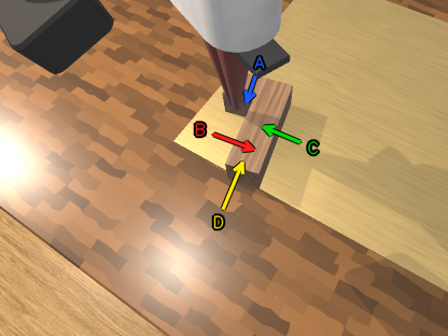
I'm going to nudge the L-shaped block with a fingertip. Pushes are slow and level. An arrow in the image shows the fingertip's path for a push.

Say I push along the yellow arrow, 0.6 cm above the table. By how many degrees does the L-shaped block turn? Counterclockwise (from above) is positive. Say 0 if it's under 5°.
0
